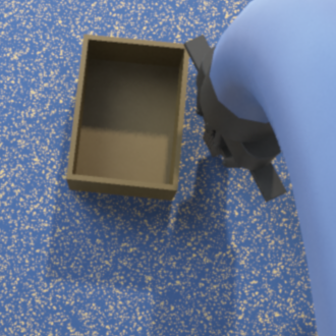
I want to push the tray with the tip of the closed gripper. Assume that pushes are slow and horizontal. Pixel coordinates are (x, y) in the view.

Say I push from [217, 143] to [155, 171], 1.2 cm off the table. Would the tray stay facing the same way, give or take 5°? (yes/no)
no
